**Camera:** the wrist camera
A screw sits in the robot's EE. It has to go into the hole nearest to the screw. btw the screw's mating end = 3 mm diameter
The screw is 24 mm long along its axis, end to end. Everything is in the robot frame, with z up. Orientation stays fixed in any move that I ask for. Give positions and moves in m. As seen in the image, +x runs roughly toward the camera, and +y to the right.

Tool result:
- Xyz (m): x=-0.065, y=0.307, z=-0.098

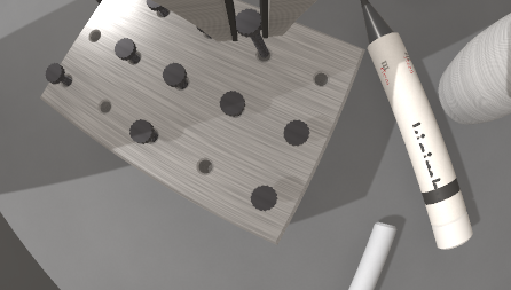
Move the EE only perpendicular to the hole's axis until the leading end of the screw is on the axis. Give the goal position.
x=-0.065, y=0.307, z=-0.098
